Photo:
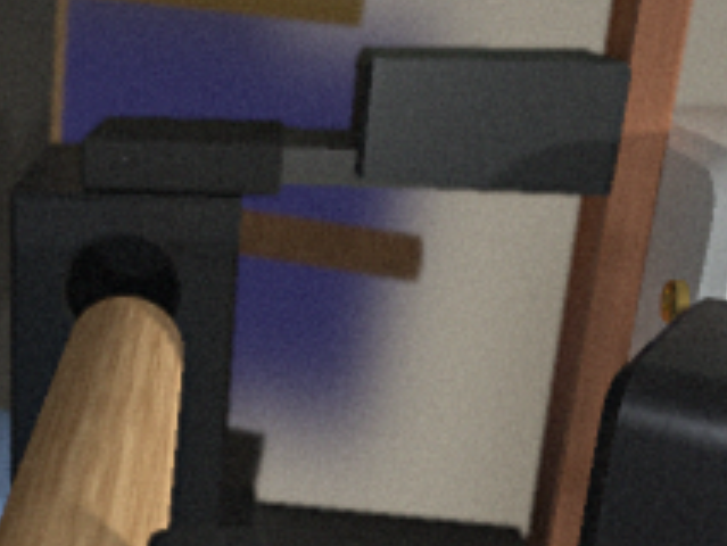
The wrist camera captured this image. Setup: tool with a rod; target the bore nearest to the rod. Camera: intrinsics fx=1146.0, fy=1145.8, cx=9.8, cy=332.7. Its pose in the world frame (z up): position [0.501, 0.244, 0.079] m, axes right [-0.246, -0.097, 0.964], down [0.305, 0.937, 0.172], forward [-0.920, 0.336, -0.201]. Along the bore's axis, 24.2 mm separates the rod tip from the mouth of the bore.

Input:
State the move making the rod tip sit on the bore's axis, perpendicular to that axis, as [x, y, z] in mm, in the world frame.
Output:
[0.2, 0.8, -2.5]
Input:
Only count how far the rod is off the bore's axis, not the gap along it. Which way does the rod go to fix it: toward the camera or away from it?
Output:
Away from the camera, 1 mm.
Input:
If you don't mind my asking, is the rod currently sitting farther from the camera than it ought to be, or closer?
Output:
closer
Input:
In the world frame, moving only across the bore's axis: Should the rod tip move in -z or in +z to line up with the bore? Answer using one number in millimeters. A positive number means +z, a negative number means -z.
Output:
-2
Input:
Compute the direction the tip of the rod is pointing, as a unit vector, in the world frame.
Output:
[-1.00, 0.00, -0.08]
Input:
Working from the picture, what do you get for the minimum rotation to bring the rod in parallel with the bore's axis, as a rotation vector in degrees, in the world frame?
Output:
[0, 0, 0]
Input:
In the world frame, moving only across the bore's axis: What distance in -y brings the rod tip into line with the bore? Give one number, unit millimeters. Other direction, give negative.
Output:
-1
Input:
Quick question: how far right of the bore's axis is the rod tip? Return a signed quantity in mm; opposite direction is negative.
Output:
2
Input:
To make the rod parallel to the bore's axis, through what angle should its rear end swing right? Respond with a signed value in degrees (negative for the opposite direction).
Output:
0.0
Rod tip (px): [125, 351]
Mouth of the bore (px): [119, 292]
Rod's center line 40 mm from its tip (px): [84, 525]
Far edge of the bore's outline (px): [106, 342]
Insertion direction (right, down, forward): [0.17, -0.32, 0.93]
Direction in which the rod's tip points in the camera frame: [0.17, -0.32, 0.93]
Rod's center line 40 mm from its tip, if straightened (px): [84, 525]
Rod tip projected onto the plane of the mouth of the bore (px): [139, 289]
